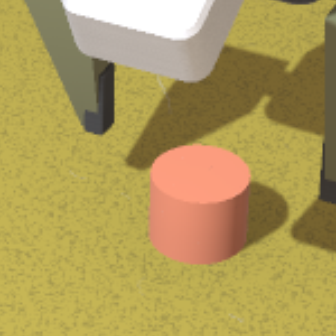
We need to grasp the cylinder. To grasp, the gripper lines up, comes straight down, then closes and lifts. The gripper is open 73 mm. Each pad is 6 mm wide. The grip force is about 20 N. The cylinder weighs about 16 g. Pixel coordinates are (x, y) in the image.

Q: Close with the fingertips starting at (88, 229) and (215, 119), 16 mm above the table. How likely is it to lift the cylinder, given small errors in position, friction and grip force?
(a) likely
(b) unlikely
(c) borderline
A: b
